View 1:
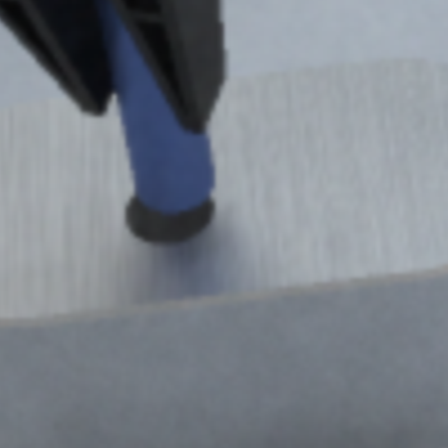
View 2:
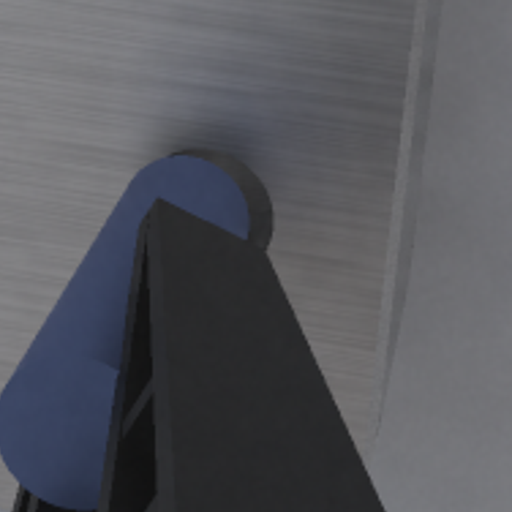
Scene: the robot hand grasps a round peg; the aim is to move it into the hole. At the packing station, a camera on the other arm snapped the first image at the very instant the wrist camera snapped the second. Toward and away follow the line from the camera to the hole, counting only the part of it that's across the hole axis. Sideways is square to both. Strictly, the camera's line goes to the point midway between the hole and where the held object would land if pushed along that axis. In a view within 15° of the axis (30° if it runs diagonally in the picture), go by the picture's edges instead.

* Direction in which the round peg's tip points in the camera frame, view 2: [0.21, -0.19, 0.96]
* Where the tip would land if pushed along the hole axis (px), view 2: x=194, y=199
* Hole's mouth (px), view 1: x=169, y=211
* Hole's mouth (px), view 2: x=203, y=216
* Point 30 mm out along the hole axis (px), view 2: x=117, y=392
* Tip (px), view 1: x=175, y=182
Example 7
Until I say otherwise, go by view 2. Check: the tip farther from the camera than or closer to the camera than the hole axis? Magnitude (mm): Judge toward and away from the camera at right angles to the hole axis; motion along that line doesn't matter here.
1 mm closer
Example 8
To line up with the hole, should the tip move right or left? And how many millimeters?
1 mm right
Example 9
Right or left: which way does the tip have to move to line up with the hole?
Right
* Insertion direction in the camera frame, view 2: [0.21, -0.19, 0.96]
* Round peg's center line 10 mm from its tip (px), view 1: x=164, y=121
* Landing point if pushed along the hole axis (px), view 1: x=179, y=204
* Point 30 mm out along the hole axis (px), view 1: x=133, y=22
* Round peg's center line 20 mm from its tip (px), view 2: x=127, y=330
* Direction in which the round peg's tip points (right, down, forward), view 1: [0.08, 0.70, 0.71]
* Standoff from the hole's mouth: 4 mm
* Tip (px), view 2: x=184, y=217
